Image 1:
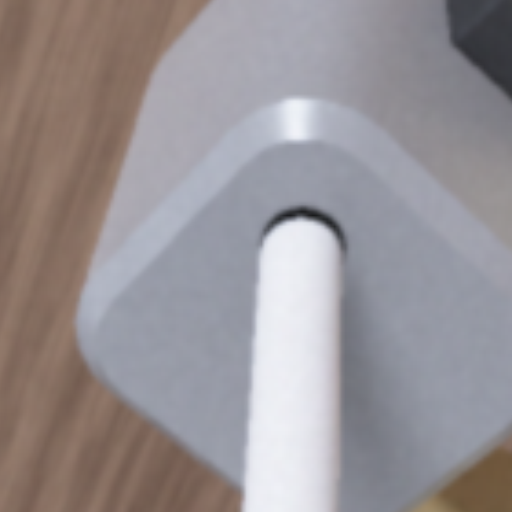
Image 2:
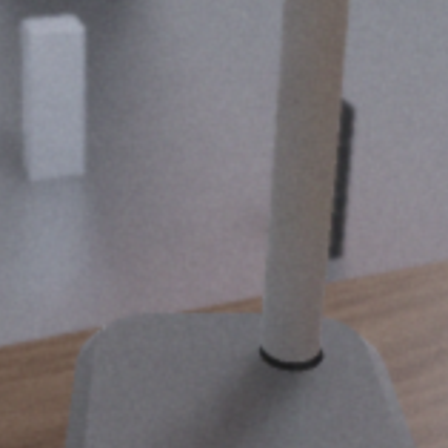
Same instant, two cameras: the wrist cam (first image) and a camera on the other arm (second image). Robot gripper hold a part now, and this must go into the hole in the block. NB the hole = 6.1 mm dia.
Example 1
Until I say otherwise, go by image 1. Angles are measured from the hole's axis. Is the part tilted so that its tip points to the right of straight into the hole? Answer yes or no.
no
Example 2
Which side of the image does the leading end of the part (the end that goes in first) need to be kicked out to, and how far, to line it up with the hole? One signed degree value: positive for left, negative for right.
-4.0°
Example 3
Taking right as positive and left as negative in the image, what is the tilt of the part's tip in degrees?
-4.0°
